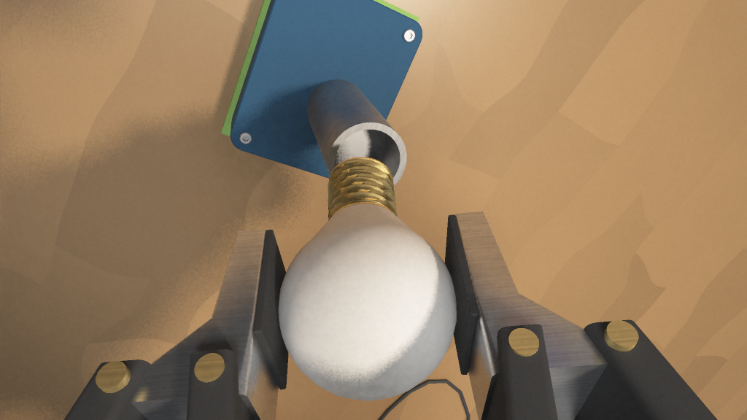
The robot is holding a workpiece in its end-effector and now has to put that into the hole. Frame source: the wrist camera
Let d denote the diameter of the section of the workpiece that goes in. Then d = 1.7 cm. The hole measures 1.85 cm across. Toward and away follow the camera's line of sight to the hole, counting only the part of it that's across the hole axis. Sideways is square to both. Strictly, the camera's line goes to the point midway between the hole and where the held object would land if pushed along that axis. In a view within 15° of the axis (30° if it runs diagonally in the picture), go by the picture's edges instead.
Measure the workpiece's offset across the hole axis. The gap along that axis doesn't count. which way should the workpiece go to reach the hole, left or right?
right
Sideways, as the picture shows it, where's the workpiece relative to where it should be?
Too far left
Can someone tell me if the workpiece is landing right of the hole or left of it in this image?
It's landing left of it.
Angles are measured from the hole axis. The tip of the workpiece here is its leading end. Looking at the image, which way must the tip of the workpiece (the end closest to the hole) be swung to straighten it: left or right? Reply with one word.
left
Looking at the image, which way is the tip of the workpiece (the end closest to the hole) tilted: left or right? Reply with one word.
right
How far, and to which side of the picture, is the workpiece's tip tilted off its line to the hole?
16.5° to the right
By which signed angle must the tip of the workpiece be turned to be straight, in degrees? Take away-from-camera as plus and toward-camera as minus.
+13.5°
